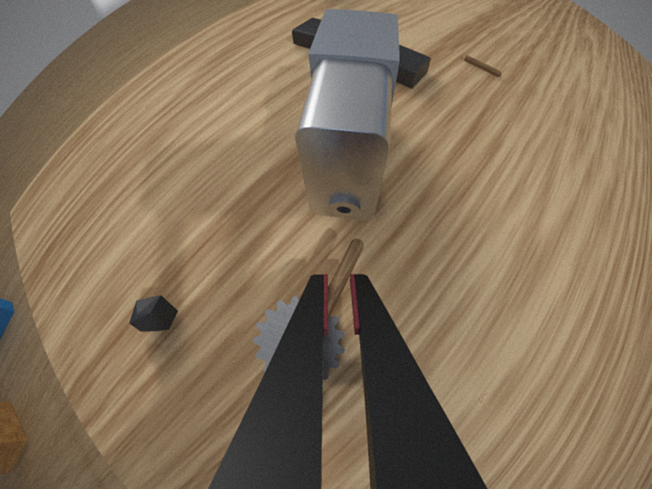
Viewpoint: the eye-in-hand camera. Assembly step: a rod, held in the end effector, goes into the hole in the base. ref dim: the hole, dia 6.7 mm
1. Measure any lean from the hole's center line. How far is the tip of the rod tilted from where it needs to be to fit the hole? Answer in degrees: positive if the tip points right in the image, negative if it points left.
+18°
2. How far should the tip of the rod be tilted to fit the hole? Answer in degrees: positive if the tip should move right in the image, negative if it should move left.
-18°
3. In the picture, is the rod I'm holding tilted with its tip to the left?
No
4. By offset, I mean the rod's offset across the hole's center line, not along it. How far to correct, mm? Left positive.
8.7 mm
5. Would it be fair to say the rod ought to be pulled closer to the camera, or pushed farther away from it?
pulled
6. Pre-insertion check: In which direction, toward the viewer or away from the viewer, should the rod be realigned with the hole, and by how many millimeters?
Toward the viewer, 1.9 mm
